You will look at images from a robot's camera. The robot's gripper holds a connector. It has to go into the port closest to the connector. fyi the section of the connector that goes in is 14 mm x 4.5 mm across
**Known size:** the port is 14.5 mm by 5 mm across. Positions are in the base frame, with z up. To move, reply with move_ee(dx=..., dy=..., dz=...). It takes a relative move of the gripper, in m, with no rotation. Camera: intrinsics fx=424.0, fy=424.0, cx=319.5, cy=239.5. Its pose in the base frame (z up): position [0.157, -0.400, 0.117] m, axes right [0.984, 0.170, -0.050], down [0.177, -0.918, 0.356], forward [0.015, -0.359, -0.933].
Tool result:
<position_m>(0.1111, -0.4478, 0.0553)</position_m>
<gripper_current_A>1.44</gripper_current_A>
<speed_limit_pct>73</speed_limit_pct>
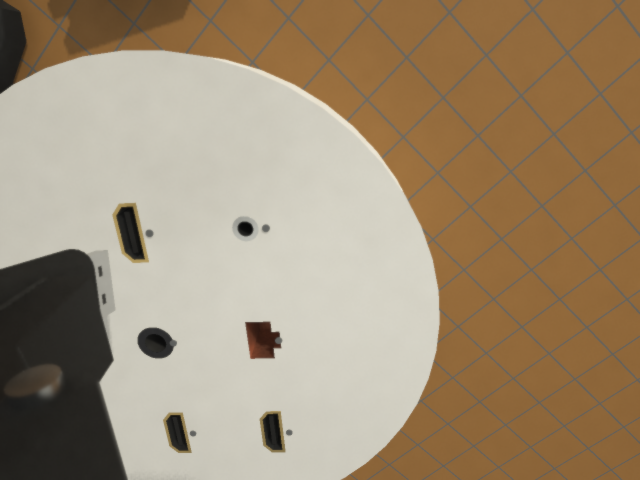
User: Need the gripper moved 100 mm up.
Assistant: move_ee(dx=0.0000, dy=0.0000, dz=0.1000)

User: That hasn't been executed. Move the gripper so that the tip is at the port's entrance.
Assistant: move_ee(dx=-0.0014, dy=0.0053, dz=-0.0160)
